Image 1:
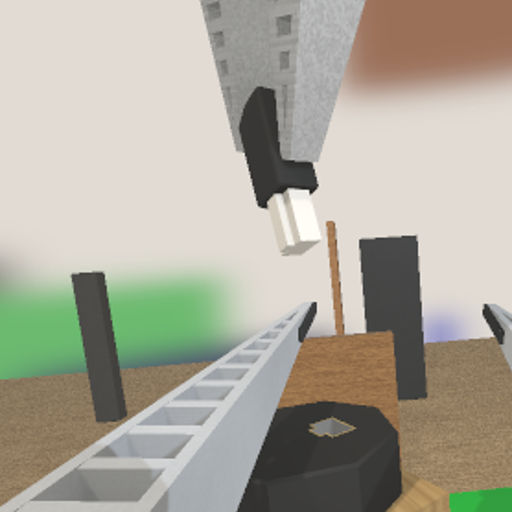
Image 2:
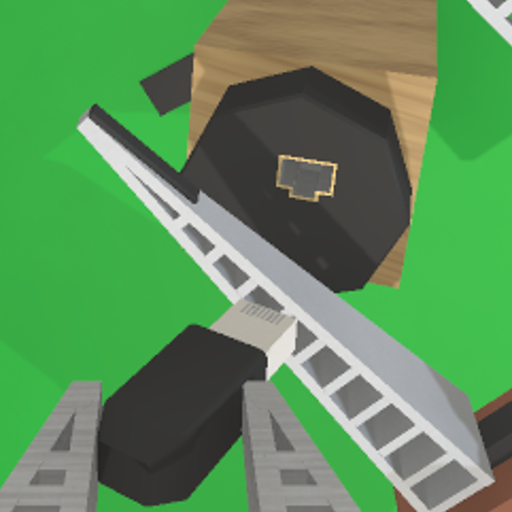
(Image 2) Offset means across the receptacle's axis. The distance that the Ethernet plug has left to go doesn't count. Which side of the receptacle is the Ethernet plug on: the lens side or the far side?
the far side

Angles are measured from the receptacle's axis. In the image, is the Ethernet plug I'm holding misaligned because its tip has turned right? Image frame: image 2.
Yes
